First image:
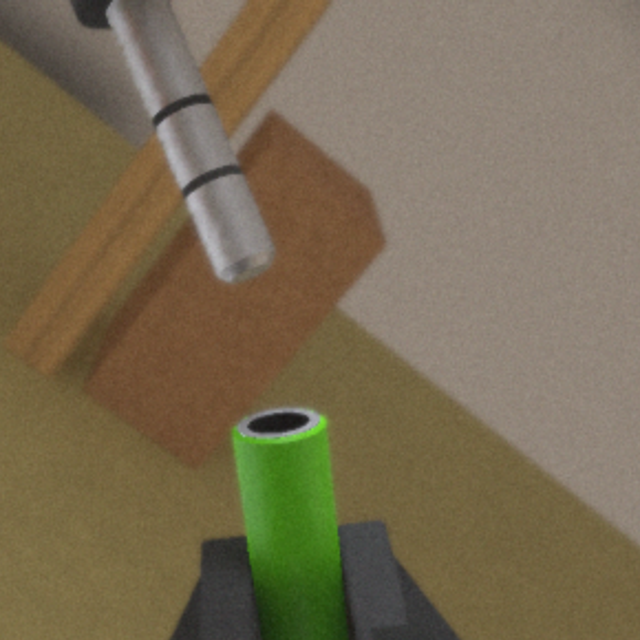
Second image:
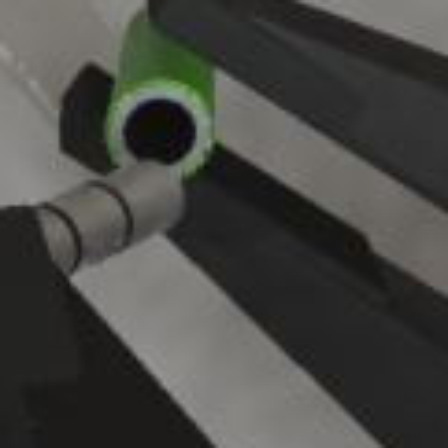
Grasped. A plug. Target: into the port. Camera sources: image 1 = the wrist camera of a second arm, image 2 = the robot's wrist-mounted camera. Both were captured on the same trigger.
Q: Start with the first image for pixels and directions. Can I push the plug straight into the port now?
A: Not yet. Swing the plug's back end 16° right and 24° closer to the camera, pivoting on its tip. Shift the plug 0.0009 m right and 0.0008 m farther from the camera. Then push it straight in.
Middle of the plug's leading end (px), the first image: [250, 273]
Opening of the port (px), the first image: [278, 423]
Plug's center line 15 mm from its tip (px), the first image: [191, 134]
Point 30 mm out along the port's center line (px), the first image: [241, 125]
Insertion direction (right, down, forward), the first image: [0.12, 0.90, 0.41]
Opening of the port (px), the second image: [159, 132]
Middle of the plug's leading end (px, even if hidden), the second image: [156, 193]
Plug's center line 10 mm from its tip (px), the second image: [92, 222]
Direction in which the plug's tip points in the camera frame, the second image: [0.67, -0.26, 0.69]
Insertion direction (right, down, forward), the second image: [0.23, -0.30, 0.92]
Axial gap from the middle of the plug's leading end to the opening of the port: 0.0162 m
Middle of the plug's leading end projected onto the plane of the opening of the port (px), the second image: [161, 145]
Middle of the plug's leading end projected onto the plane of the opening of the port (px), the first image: [270, 426]
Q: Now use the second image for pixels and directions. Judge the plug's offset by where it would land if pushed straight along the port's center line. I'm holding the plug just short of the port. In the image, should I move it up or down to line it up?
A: up
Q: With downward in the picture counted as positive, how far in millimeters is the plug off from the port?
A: +1.2 mm
